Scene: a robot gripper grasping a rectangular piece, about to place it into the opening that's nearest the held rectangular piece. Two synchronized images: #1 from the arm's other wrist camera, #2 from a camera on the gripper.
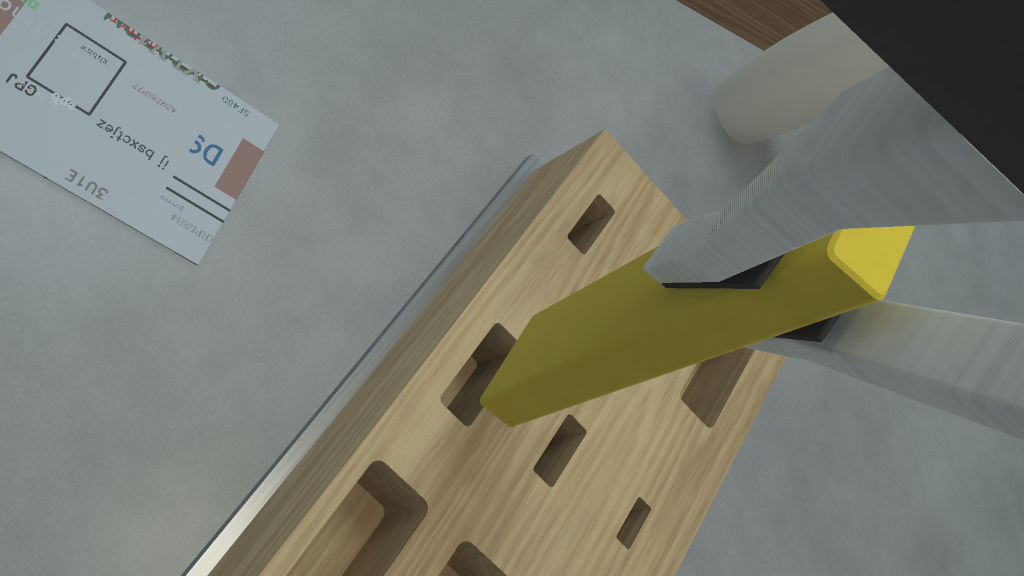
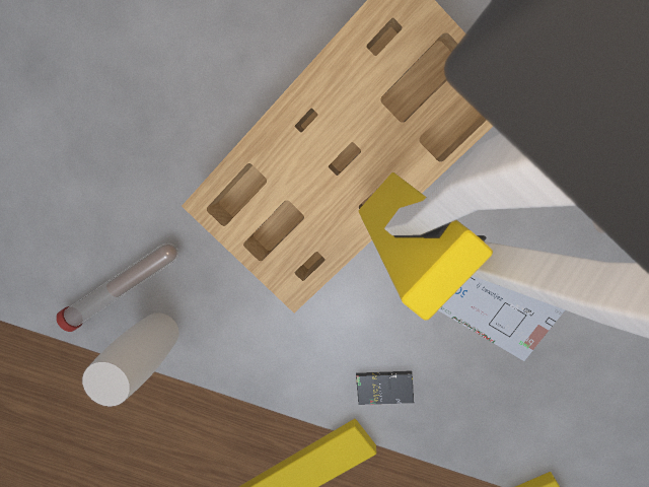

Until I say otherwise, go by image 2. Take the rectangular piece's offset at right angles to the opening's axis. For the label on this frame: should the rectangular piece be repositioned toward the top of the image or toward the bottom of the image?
Bottom
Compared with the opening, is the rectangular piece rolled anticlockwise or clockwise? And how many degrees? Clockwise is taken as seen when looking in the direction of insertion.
4° anticlockwise
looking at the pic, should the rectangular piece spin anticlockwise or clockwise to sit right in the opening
clockwise
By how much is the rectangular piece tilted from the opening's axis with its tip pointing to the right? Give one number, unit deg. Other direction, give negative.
-7
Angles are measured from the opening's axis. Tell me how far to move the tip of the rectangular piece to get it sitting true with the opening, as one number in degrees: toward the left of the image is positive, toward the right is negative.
-7°
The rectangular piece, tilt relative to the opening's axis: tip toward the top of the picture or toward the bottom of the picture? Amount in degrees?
2° up
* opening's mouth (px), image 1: (483, 373)
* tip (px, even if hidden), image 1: (523, 370)
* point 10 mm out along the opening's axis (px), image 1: (501, 367)
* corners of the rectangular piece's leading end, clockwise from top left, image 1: (534, 316), (564, 339), (511, 426), (479, 402)
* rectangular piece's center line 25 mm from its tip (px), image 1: (566, 350)
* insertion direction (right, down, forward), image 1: [-0.53, 0.23, 0.82]
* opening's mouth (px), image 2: (382, 196)
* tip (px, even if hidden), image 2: (382, 197)
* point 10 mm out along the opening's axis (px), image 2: (382, 199)
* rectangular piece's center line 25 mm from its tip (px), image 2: (389, 206)
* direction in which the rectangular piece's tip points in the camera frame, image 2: [-0.03, -0.27, 0.96]
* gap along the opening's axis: 20 mm
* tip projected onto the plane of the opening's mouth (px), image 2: (381, 193)
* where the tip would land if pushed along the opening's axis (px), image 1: (485, 381)
